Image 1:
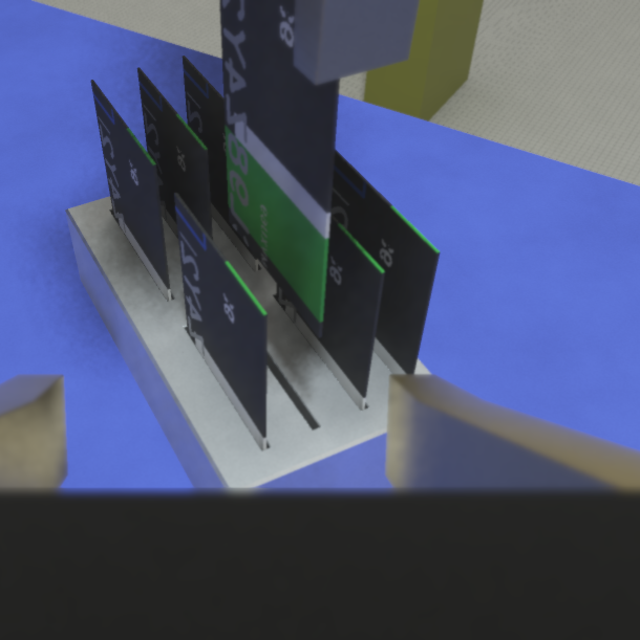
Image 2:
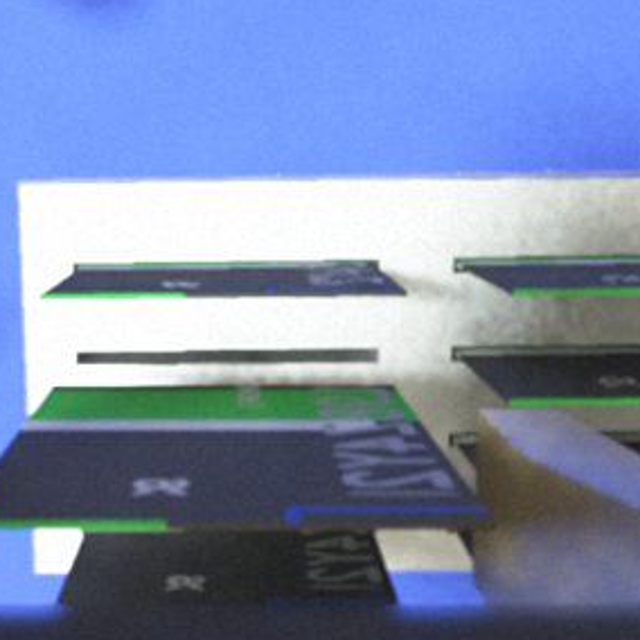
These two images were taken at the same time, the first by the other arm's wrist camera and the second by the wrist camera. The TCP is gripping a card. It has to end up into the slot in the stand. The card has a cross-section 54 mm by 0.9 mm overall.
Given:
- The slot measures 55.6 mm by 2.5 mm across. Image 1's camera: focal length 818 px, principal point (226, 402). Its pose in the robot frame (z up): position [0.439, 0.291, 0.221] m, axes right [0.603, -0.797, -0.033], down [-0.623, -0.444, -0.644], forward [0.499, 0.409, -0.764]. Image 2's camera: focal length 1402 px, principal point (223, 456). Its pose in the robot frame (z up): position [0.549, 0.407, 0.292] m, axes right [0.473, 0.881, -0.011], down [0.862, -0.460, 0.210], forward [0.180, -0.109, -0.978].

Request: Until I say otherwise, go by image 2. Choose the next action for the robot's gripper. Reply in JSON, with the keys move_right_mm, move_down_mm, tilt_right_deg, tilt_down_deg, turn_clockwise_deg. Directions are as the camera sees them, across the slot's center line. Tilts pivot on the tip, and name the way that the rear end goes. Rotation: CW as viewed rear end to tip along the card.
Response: {"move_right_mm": 0.3, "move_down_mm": 0.4, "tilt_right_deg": -1, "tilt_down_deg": 0, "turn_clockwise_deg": -1}
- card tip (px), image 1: (272, 275)
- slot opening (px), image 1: (271, 364)
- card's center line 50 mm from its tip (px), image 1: (273, 106)
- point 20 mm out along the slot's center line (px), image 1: (272, 317)
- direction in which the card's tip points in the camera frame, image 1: [0.04, 0.65, 0.76]
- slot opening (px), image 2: (226, 356)
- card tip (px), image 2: (223, 386)
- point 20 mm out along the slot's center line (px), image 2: (225, 373)
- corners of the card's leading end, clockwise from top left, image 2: (61, 383), (384, 383), (384, 389), (62, 389)
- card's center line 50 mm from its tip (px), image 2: (223, 451)
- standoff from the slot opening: 3.64 cm
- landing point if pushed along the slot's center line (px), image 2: (225, 354)
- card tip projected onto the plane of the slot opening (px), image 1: (271, 365)
